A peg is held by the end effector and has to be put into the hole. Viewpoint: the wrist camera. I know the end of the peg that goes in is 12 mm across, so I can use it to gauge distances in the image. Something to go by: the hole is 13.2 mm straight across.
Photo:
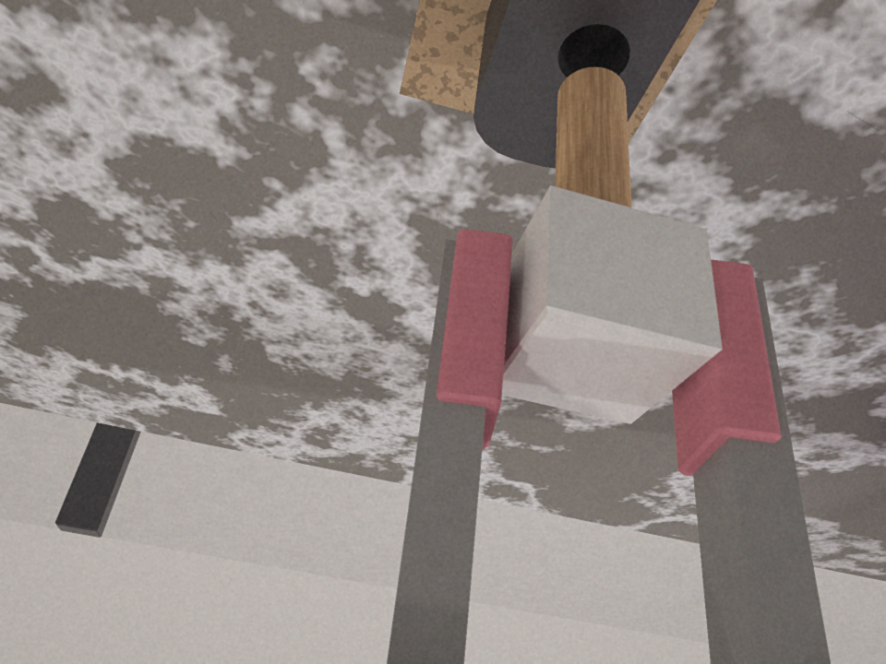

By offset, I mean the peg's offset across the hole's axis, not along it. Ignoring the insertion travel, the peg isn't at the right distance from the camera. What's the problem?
It's too far from the camera.
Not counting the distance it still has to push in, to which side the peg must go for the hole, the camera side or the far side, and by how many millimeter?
To the camera side, 1.3 mm.
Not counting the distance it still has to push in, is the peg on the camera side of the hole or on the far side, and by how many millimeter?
On the far side, 1.3 mm.
